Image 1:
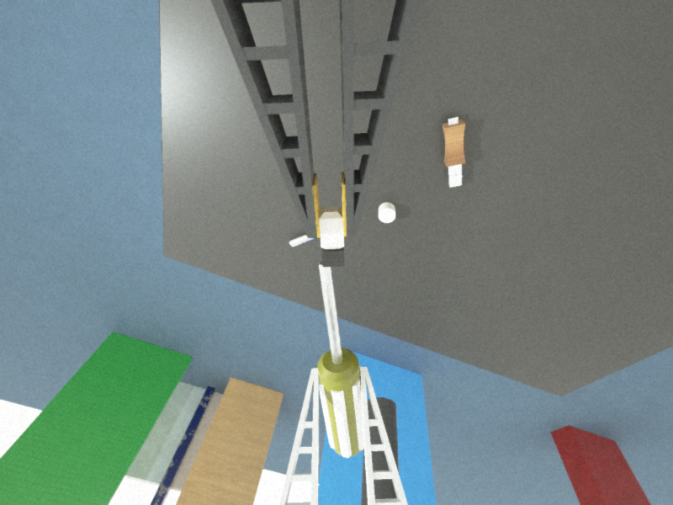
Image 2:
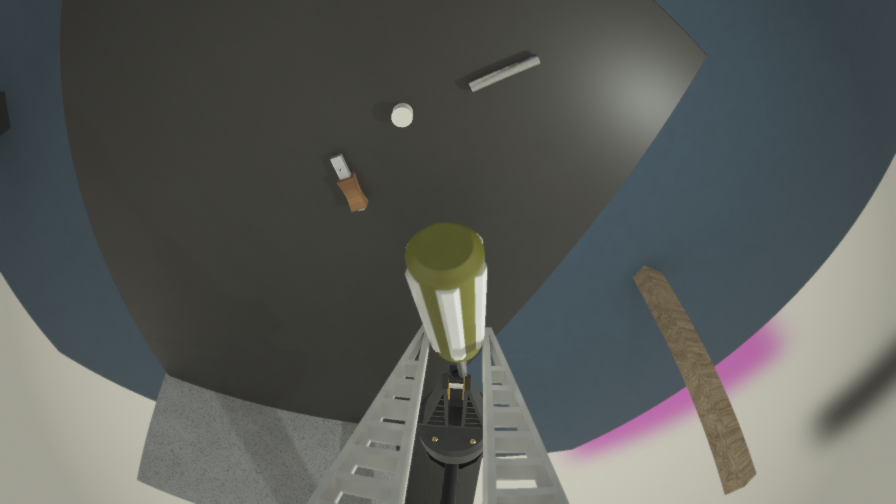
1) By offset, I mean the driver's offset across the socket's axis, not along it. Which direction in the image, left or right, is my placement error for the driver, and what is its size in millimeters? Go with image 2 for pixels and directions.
Right, 4.0 mm
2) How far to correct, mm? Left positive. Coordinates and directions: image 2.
4.0 mm
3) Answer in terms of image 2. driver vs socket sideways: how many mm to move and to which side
4.0 mm, left
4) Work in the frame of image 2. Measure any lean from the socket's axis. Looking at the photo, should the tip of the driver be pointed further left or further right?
It should be pointed further left.
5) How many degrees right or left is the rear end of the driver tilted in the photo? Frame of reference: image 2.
3.3° left.
